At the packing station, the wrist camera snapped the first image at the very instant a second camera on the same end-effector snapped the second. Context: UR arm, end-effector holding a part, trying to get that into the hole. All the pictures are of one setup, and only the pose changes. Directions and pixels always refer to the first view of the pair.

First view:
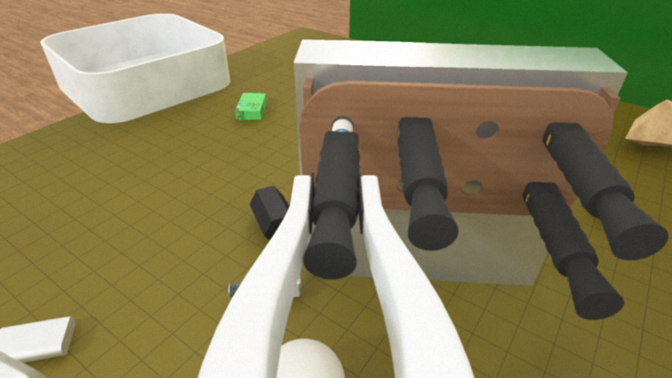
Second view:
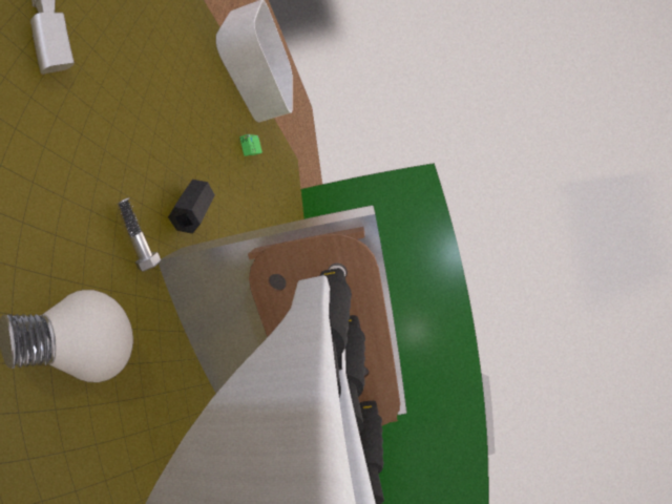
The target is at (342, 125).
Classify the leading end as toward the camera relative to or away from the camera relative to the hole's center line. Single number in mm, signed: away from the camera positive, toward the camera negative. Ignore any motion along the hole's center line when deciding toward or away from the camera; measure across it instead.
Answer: 0

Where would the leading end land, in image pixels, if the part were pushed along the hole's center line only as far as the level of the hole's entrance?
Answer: (342, 126)

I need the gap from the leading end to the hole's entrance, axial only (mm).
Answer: 1 mm

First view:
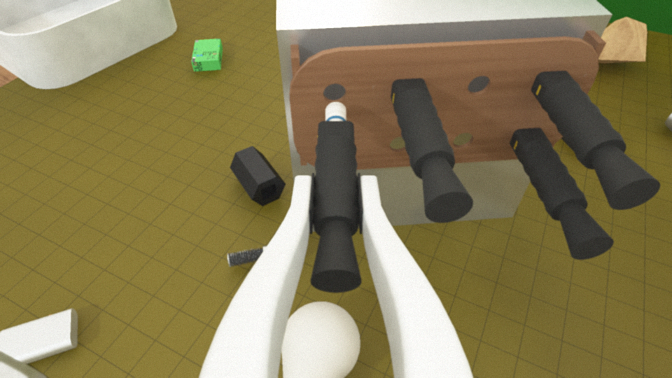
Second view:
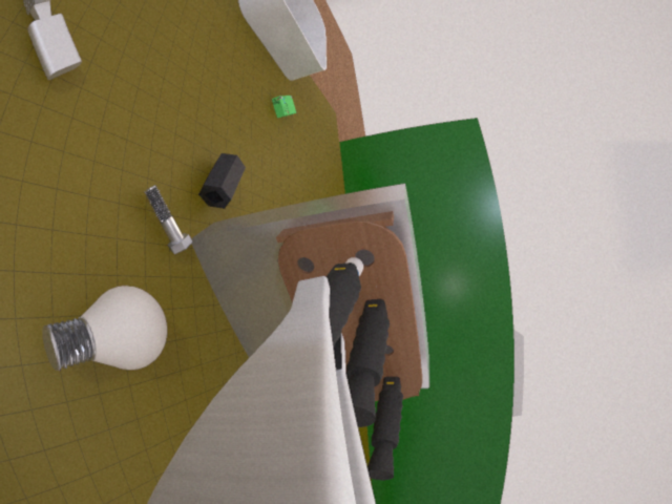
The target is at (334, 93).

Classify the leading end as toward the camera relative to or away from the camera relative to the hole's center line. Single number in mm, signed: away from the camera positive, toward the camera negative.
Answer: 4

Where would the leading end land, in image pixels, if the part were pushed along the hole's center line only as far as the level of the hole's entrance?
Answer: (334, 101)

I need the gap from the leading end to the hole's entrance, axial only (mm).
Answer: 6 mm

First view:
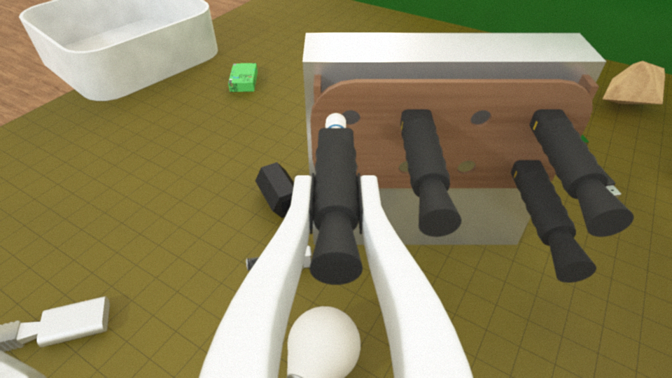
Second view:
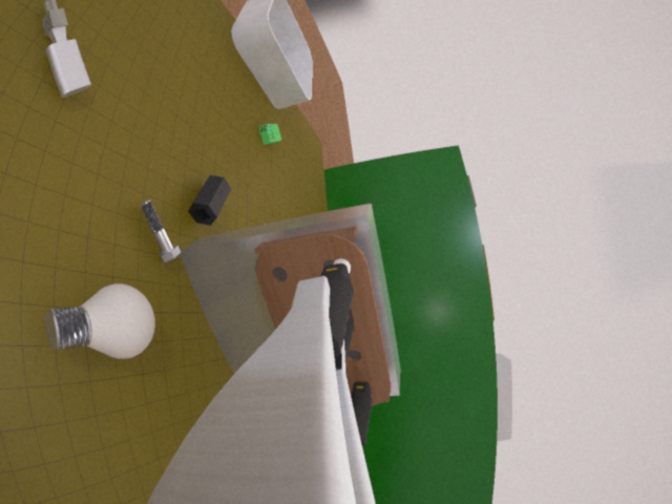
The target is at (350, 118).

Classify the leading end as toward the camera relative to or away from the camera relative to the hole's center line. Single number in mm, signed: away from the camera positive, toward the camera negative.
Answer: -10

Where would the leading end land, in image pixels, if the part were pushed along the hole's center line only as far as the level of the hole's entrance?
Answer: (335, 99)

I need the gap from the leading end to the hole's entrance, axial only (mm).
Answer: 16 mm

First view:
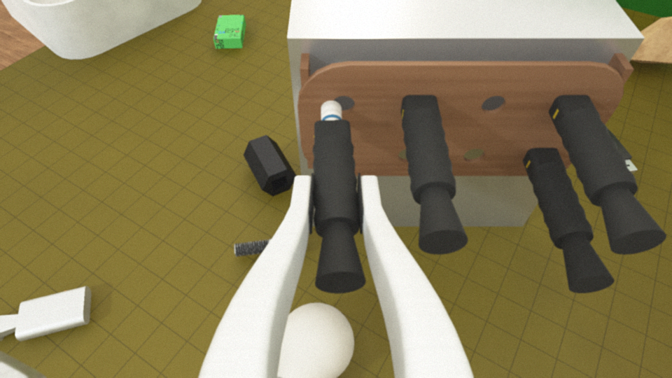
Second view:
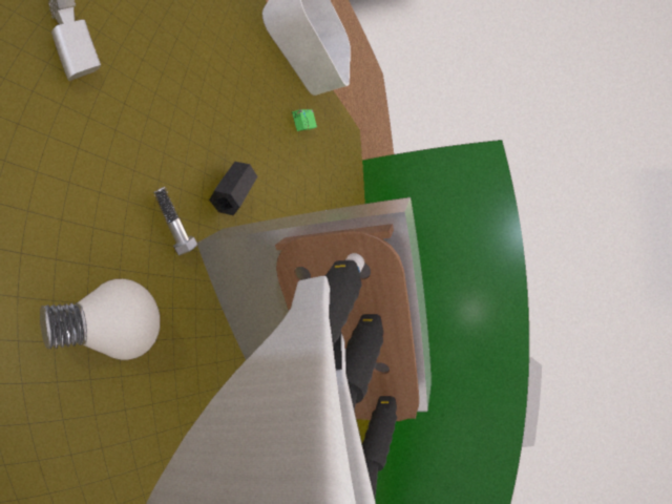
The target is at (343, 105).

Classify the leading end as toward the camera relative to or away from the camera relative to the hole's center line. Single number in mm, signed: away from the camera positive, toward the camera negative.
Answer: 1

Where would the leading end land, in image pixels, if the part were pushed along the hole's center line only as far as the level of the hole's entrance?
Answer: (331, 107)

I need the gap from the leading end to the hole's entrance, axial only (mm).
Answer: 0 mm

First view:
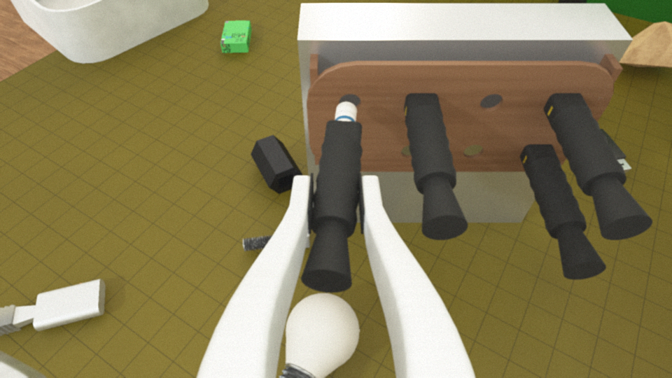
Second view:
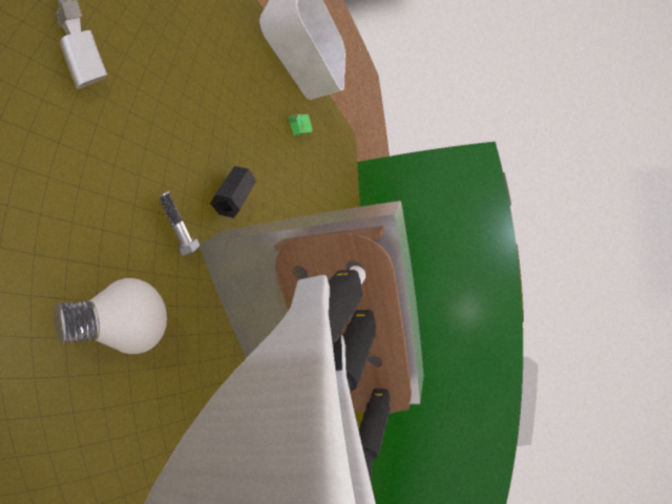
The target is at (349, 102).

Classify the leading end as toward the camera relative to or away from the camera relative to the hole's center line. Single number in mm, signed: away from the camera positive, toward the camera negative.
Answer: -4

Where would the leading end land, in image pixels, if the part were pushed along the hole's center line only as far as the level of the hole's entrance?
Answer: (346, 94)

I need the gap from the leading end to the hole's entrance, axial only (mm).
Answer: 9 mm

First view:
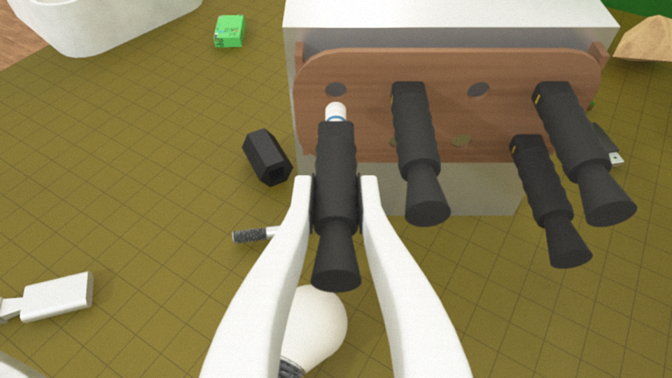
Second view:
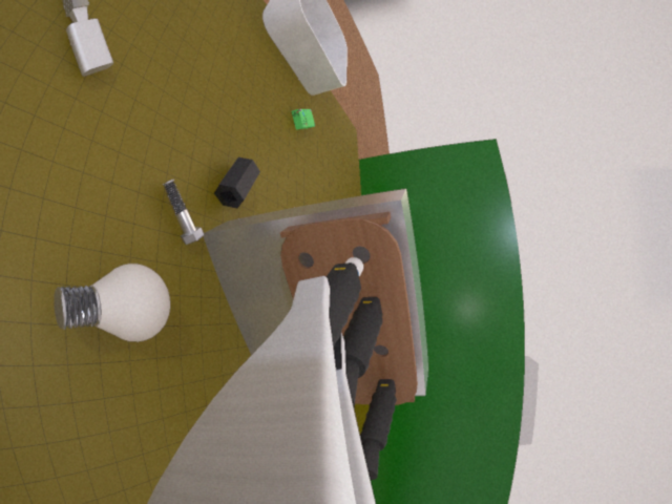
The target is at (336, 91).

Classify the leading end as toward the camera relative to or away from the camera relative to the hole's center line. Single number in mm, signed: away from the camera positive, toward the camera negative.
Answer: 0

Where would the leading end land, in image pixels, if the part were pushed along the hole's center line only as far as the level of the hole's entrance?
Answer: (336, 91)

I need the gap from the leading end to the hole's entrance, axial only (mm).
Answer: 11 mm
